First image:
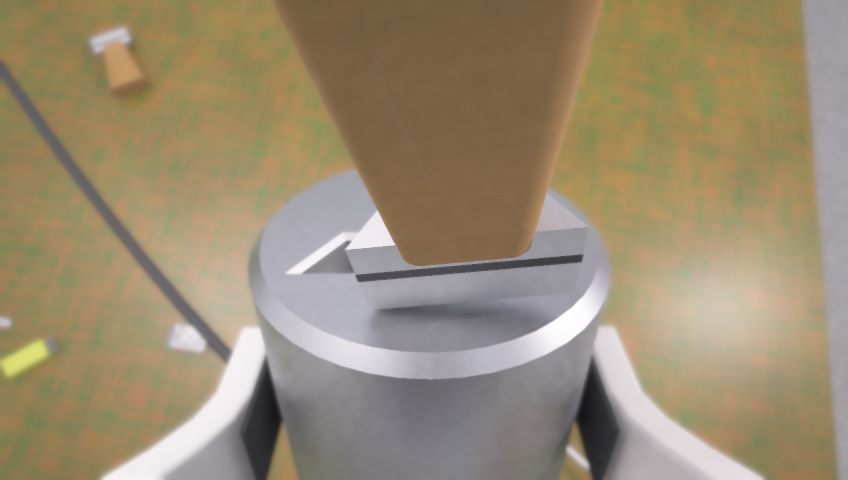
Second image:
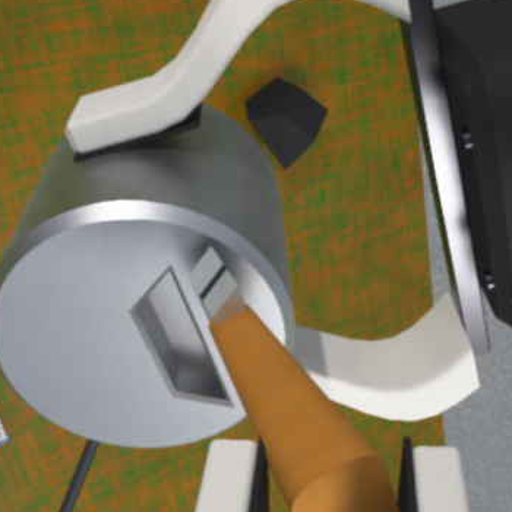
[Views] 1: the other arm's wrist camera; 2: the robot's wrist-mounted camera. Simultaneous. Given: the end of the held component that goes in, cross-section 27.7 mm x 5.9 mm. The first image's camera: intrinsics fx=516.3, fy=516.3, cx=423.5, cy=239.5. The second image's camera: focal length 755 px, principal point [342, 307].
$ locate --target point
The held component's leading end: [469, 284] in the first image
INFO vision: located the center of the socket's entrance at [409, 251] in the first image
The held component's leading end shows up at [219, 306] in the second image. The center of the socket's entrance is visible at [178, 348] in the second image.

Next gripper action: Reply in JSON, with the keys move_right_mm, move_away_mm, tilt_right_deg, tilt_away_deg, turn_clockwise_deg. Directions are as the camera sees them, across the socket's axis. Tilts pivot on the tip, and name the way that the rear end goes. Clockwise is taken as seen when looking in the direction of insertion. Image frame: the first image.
{"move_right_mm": -8.9, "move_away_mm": 11.2, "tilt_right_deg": 6, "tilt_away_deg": 19, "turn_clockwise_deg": 0}
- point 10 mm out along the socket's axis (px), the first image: [408, 197]
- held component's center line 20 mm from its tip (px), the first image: [459, 186]
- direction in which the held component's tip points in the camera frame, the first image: [0.12, 0.60, 0.79]
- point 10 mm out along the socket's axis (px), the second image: [175, 380]
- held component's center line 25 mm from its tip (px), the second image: [268, 388]
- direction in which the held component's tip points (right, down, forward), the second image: [-0.44, -0.54, 0.72]
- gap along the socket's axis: 2.6 mm
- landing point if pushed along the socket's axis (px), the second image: [219, 299]
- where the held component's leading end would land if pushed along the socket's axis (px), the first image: [468, 298]

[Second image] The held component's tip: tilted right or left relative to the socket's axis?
left
